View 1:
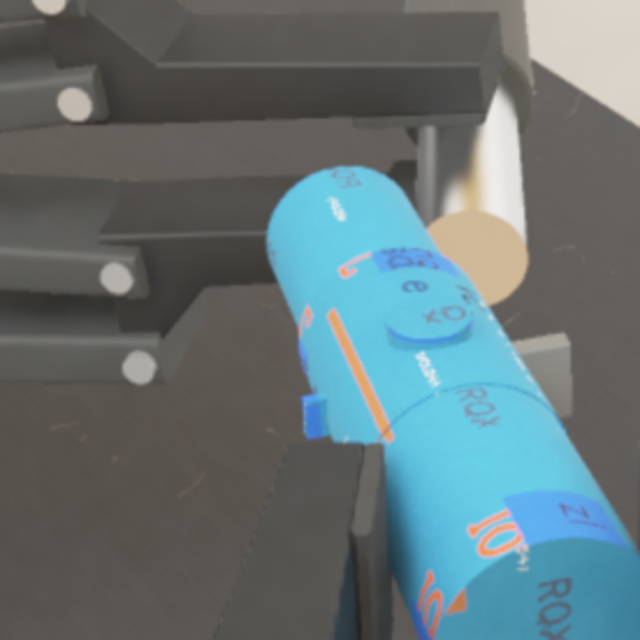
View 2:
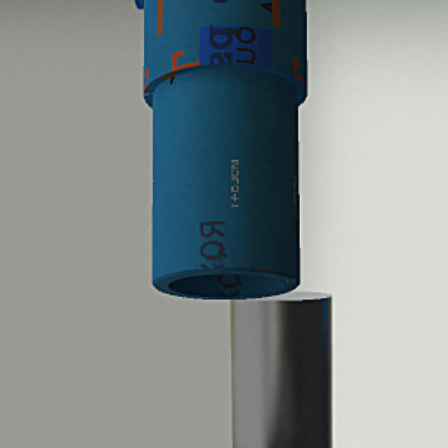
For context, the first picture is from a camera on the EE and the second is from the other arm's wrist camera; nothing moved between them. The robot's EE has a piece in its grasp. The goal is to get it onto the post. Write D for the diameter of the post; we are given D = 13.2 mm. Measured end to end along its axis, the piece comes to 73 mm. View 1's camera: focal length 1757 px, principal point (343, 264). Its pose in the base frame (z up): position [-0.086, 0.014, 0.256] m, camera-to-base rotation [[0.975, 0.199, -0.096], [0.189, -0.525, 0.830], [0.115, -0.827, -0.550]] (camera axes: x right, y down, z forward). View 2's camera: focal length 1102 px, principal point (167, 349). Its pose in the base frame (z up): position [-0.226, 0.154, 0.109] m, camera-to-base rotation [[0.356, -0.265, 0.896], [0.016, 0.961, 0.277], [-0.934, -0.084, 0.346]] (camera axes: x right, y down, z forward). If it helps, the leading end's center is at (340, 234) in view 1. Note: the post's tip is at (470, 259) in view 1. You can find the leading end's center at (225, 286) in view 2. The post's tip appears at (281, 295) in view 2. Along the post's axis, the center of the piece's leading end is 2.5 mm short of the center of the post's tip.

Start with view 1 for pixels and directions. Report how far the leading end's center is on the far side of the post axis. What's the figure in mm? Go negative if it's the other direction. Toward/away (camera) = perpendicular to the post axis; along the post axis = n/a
-4

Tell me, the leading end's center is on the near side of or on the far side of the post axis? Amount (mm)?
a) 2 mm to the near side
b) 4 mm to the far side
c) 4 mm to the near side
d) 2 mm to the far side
c

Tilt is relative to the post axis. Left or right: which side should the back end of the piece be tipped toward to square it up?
Left

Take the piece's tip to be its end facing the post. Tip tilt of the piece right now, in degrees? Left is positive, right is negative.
+16°

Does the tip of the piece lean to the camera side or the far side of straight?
It leans to the far side, by 3°.

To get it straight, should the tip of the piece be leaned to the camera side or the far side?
Lean it 3° to the camera side.

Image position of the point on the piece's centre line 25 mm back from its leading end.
(395, 340)

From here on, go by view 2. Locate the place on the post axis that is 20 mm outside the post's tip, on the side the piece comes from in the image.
(279, 138)

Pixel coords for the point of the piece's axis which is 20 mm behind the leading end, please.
(225, 122)

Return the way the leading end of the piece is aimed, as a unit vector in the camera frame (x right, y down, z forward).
[0.00, 0.99, -0.15]

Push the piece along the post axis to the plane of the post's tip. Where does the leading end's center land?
(226, 307)

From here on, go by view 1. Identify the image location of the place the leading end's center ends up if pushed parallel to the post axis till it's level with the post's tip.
(341, 224)
